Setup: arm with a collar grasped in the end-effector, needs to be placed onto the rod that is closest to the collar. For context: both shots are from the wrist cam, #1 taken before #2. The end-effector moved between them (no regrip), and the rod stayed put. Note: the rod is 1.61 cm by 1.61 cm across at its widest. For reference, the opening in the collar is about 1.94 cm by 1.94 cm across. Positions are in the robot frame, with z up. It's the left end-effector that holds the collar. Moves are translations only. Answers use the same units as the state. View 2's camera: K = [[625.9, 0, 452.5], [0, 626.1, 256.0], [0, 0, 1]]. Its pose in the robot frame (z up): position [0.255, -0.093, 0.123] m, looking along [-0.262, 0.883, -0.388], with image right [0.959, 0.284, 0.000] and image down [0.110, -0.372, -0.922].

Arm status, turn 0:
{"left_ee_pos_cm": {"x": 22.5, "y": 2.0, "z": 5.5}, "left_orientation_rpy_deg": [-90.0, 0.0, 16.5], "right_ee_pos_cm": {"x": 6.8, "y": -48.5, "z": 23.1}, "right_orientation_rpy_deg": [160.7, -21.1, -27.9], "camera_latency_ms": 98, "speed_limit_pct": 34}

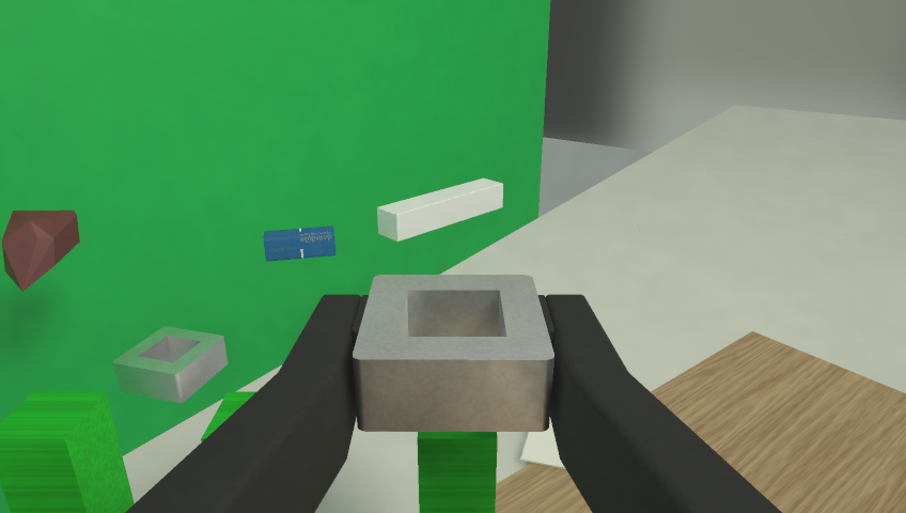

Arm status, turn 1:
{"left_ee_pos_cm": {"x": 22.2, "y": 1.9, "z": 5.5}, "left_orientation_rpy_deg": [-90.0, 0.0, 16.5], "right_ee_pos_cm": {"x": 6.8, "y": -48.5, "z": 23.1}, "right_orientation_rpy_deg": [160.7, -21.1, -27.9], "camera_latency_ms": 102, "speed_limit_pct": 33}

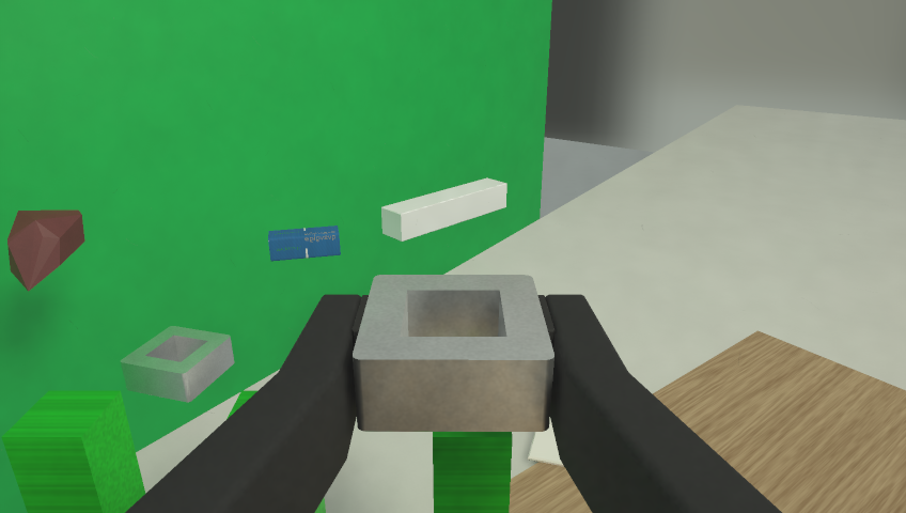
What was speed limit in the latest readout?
33%

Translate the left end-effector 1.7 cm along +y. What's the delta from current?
{"x": 0.0, "y": 1.7, "z": 0.0}
